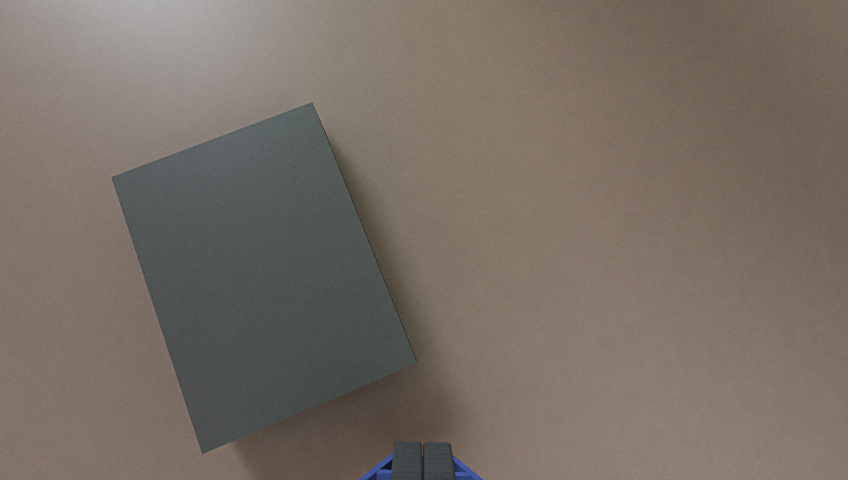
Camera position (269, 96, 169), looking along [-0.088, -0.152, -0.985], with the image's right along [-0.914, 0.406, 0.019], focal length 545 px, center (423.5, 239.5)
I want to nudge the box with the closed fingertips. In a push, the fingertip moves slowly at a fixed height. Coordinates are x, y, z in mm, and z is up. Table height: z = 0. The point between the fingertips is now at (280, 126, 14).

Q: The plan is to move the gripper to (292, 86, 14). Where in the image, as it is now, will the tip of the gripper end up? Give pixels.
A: (326, 339)

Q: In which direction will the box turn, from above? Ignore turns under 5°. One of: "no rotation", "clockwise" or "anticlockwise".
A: no rotation

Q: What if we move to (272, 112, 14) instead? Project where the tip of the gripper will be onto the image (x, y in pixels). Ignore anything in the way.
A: (429, 394)
